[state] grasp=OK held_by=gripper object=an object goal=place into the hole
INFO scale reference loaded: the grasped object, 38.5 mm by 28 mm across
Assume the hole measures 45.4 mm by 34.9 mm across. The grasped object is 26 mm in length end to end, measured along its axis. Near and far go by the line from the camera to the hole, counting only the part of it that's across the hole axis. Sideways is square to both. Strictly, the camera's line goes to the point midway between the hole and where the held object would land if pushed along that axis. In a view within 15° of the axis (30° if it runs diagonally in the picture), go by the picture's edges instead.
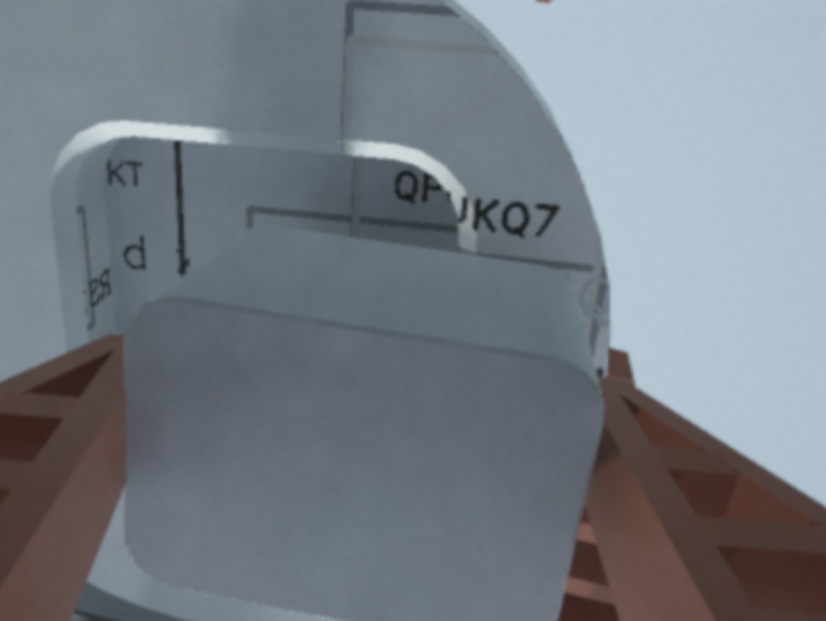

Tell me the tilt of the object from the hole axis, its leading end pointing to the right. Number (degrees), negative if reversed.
3
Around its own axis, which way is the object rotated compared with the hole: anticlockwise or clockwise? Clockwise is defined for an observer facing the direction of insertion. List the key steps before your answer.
Across its leading end, its midline runs from [225, 337] to [561, 392]
Matched to the hole, that would run from [225, 343] to [563, 385]
So it's rolled about 2° clockwise
Answer: Clockwise
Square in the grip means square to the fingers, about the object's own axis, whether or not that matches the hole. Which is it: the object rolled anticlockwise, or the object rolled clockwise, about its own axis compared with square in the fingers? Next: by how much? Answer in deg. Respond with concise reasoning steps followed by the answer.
Across its leading end, its midline runs from [225, 337] to [561, 392]
Square in the fingers, that would run from [225, 338] to [562, 391]
So it's rolled about 0°
Answer: 0°
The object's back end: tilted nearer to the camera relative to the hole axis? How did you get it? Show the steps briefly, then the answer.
If it were straight, the object would be seen about 27° from end-on
It's seen about 24° from end-on
Its back end leans 27 - 24 = 3° nearer to the camera, so its leading end points further from the camera
Answer: Yes
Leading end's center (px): [389, 364]
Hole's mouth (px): [257, 298]
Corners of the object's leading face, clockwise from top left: [230, 218], [587, 271], [539, 501], [220, 443]
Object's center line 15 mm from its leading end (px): [366, 424]
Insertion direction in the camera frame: [0.14, -0.39, 0.91]
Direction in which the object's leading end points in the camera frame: [0.16, -0.33, 0.93]
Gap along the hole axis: 4.6 mm
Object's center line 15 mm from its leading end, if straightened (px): [370, 433]
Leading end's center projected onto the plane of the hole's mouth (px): [394, 346]
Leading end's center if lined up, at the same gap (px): [246, 314]
